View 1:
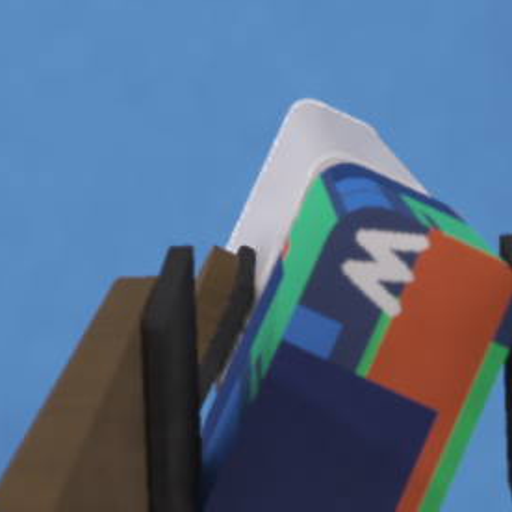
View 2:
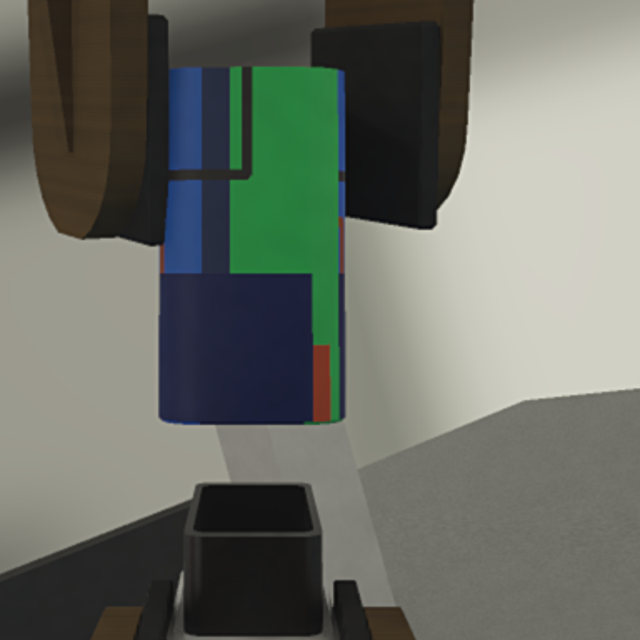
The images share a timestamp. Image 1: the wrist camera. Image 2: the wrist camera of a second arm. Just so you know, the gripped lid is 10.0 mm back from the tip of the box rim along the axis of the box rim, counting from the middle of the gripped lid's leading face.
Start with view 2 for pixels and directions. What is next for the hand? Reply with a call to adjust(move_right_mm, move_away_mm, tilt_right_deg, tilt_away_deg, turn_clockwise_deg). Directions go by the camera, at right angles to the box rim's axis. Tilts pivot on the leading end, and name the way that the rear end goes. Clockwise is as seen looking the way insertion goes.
adjust(0.1, -0.2, 0, 0, 0)
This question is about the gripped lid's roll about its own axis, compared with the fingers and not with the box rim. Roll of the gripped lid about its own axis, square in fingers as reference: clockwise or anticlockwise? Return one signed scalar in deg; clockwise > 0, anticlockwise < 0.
+27
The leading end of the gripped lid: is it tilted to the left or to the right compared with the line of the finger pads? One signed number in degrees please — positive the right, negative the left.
-3
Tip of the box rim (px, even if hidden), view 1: x=330, y=316
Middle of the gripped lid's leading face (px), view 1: x=335, y=335
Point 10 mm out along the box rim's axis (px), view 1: x=335, y=338
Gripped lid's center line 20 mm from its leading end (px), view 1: x=349, y=387
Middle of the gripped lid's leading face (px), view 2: x=252, y=405
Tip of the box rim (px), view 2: x=253, y=506
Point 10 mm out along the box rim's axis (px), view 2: x=253, y=405
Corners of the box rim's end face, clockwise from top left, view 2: x=196, y=482, x=310, y=482, x=323, y=536, x=182, y=536
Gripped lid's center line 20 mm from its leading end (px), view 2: x=252, y=204
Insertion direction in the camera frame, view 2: [0.00, 1.00, -0.04]
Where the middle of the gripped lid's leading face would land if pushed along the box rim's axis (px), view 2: x=252, y=506
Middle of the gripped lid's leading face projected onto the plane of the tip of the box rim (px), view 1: x=330, y=314
